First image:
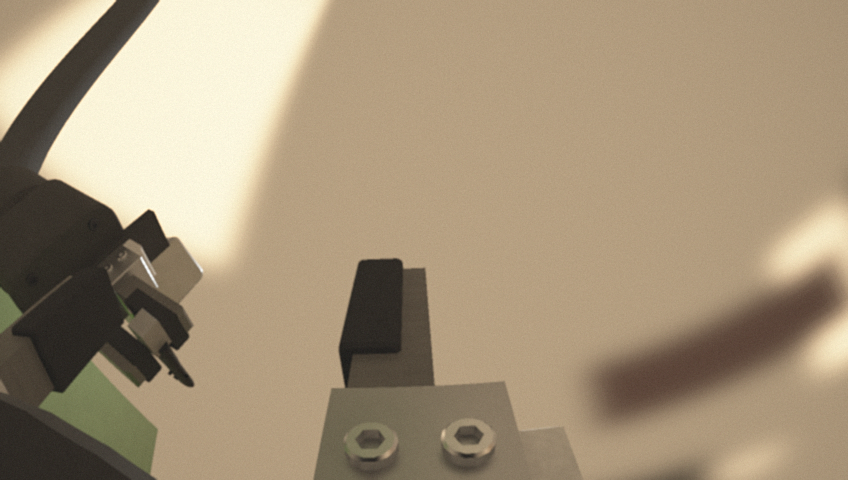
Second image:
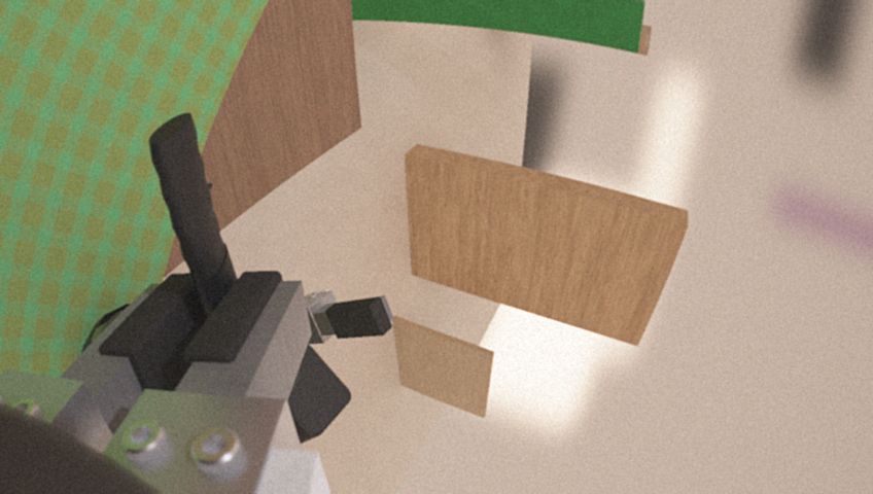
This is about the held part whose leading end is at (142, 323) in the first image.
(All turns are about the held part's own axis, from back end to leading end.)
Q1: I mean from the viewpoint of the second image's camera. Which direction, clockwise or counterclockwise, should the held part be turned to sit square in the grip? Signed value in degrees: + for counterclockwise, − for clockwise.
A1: 1

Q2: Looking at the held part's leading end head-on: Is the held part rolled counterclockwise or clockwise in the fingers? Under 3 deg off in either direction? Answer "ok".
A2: ok

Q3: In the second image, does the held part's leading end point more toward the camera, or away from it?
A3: away
